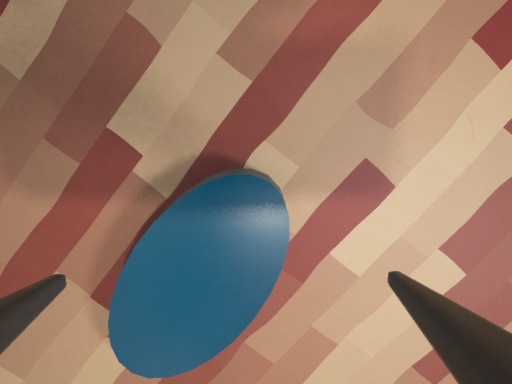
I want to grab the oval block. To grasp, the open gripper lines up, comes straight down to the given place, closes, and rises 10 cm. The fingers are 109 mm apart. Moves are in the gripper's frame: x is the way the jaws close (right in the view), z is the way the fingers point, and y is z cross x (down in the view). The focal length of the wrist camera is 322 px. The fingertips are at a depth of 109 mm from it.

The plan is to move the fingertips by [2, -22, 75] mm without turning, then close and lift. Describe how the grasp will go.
It slips out as the fingers close.

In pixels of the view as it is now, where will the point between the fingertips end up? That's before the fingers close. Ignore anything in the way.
[240, 175]

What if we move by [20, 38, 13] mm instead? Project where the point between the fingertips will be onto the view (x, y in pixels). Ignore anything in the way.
[282, 348]

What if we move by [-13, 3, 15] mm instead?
[197, 267]

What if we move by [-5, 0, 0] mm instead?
[211, 278]

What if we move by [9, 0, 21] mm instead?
[253, 253]
